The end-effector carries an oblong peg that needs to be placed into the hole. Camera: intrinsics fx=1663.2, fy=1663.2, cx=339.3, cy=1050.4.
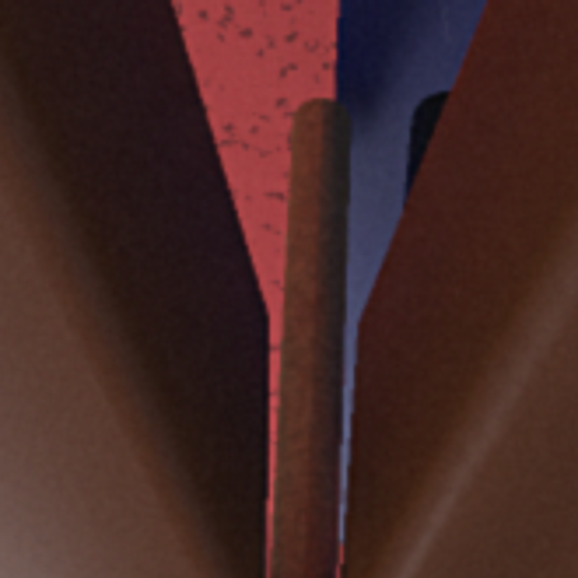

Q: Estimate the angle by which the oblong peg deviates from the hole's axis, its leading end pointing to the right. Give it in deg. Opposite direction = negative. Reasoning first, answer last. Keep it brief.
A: Leading end at [319, 173]
30 mm back along its center line: [306, 517]
If it were straight, that would be at [225, 527]
The difference has a component of 77.1 px to the right
At about 16.28 px/mm, that's 77.1 / 16.28 = 4.7 mm
Its tail end leans asin(4.7 / 30) = 9° that way, so its leading end points to the left
=> -9
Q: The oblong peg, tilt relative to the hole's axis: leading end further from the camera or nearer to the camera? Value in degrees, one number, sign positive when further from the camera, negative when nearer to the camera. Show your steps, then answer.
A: If it were straight, the oblong peg would be seen about 43° from end-on
It's seen about 39° from end-on
Its tail end leans 43 - 39 = 4° nearer to the camera, so its leading end points further from the camera
=> 4
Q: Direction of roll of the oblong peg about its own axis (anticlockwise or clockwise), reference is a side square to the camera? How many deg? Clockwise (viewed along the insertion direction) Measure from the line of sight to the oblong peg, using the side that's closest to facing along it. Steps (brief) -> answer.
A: Across its leading end, its midline runs from [290, 171] to [348, 175]
Square to the camera, that would run from [290, 171] to [348, 175]
So it's rolled about 0°
=> 0 degrees
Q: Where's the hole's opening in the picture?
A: [446, 173]
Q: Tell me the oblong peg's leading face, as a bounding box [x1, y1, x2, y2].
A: [290, 98, 351, 242]
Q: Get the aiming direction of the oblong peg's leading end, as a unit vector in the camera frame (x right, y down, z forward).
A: [0.02, -0.92, 0.40]
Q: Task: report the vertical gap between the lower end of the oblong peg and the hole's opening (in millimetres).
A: 3.3
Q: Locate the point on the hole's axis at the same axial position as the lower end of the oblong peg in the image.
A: [438, 208]
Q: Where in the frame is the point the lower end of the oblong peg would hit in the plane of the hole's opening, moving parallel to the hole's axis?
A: [329, 138]
